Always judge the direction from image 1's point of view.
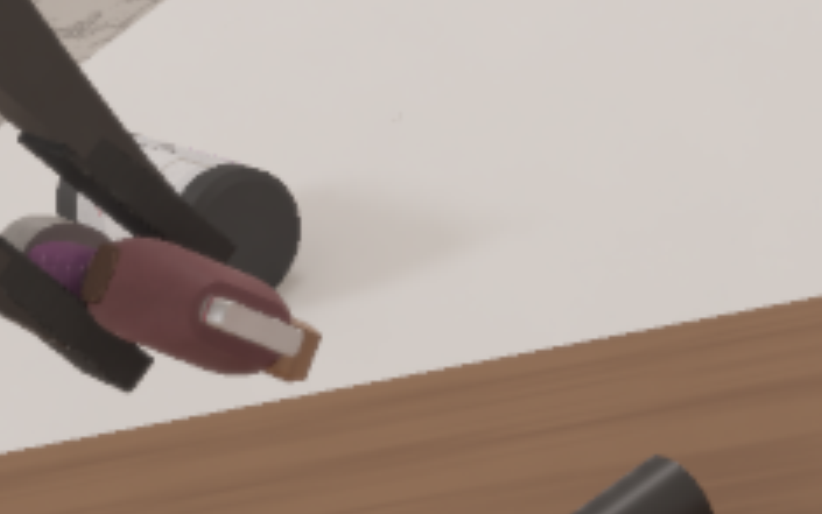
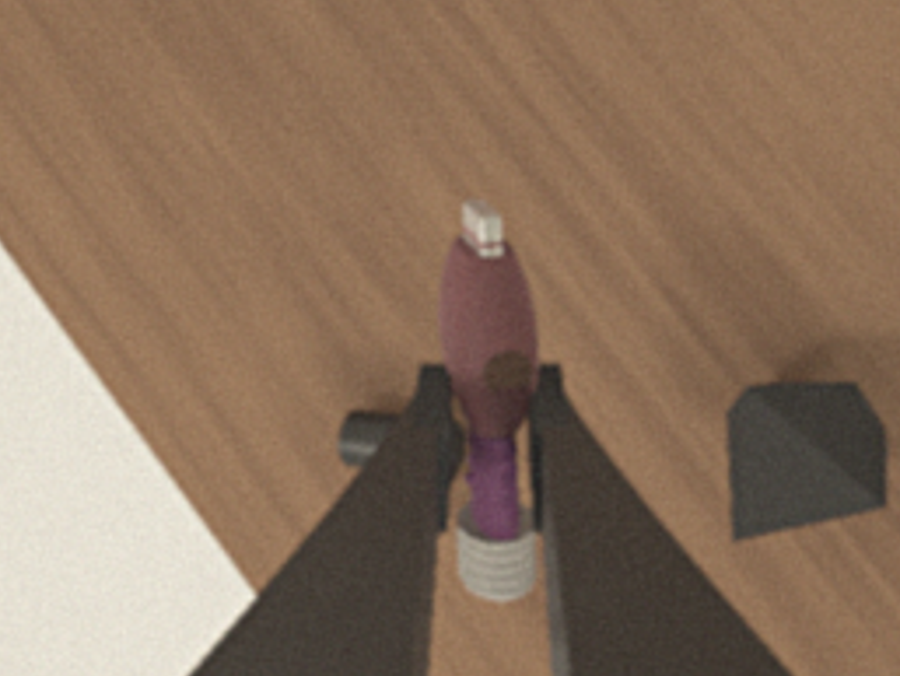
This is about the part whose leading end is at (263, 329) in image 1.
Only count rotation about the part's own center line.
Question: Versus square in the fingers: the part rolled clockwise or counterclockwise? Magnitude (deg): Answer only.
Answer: Counterclockwise, 15.5°

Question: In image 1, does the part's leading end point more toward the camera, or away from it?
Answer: Toward
